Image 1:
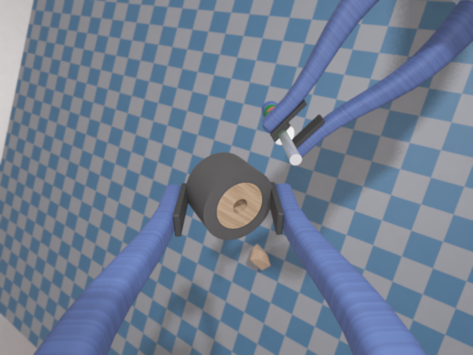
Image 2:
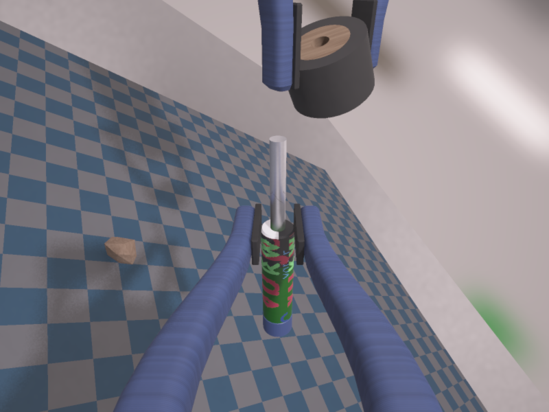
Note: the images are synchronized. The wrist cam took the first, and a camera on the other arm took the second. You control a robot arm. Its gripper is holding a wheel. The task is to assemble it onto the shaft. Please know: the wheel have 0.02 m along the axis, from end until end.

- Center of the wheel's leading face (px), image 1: (218, 184)
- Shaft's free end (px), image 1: (295, 159)
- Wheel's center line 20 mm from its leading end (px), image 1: (239, 205)
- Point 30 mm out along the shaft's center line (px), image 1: (312, 192)
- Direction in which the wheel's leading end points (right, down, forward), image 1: [-0.48, -0.39, 0.79]
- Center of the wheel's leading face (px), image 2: (332, 92)
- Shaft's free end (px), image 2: (277, 138)
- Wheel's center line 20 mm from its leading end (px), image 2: (320, 43)
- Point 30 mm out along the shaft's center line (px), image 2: (278, 35)
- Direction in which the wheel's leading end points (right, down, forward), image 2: [0.33, 0.60, 0.73]
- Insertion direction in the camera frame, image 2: [0.00, 0.85, 0.53]
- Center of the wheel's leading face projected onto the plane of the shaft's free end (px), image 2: (331, 109)
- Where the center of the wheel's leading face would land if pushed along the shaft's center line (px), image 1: (218, 177)
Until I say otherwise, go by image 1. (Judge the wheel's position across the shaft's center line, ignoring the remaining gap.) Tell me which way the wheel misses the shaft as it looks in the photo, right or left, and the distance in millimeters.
Left, 36.7 millimeters
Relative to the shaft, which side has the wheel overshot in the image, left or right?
Left
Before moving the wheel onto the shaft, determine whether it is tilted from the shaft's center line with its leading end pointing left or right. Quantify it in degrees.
Left, 26°
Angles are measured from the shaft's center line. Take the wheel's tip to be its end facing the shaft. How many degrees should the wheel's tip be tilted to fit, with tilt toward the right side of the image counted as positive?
26°
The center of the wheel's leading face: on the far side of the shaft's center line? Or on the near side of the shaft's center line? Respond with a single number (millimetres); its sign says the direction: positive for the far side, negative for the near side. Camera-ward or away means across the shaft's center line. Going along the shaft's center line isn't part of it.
1.0
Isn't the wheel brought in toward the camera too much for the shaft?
No
